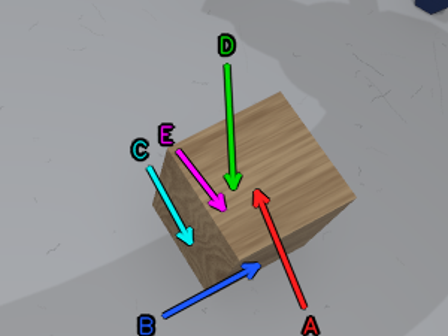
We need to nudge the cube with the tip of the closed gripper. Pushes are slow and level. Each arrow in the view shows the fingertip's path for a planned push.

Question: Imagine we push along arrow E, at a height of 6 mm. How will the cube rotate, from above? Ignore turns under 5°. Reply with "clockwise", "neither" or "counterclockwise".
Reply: neither
